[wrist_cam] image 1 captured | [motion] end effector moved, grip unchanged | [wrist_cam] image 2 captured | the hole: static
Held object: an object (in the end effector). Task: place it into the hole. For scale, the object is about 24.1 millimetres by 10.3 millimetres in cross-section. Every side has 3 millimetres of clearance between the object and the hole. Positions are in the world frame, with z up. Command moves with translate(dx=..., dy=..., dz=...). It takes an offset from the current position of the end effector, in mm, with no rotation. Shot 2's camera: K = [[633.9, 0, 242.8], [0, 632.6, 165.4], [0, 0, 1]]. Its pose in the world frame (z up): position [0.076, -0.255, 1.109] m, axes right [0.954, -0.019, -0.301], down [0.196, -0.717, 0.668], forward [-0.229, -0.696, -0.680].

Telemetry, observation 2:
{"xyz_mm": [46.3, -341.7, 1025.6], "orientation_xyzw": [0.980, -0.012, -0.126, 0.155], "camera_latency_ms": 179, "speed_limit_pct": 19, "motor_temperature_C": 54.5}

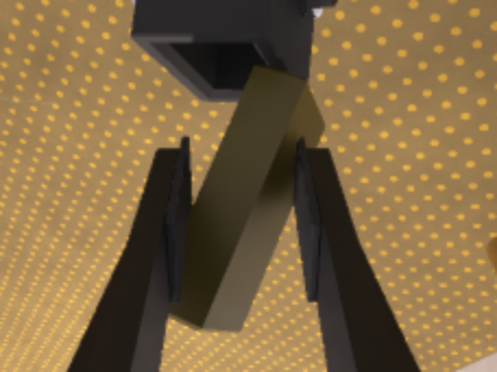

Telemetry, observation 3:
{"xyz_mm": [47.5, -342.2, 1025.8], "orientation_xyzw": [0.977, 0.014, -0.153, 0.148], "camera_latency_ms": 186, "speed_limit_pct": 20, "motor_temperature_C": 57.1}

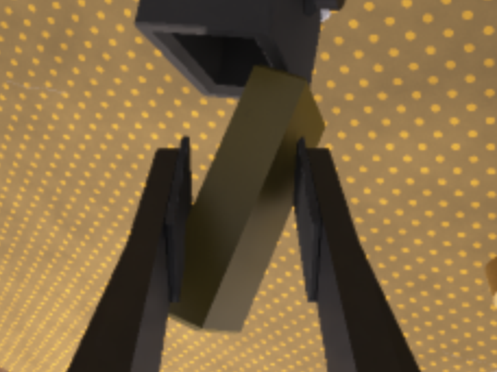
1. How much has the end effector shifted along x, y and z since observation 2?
[1.2, -0.5, 0.2]
